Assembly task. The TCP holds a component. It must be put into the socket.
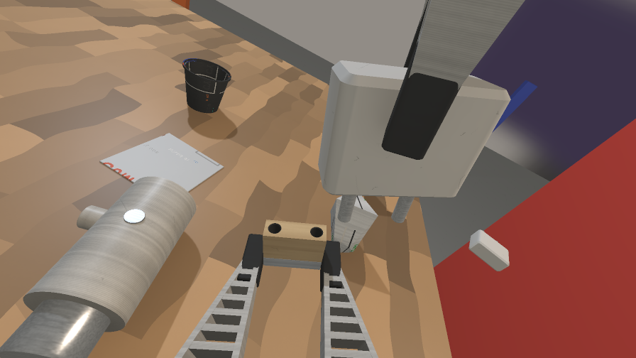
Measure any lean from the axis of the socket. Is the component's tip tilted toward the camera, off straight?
Yes.
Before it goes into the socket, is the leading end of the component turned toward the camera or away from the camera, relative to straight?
toward
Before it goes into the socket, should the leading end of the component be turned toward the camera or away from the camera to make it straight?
away
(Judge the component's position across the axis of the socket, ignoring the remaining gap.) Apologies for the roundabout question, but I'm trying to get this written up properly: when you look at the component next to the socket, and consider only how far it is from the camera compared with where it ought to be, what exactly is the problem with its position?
It's too close to the camera
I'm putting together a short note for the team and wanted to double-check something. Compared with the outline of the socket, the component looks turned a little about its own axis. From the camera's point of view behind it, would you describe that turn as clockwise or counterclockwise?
Counterclockwise
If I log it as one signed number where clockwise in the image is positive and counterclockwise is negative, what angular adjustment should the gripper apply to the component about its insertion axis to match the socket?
6.3°
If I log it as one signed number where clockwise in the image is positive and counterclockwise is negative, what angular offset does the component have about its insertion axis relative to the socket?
-6.3°
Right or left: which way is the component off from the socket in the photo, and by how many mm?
Right, 27.3 mm
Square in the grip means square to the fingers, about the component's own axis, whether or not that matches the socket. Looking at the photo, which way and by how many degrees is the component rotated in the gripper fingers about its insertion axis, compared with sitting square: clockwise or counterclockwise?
counterclockwise, 24.2°
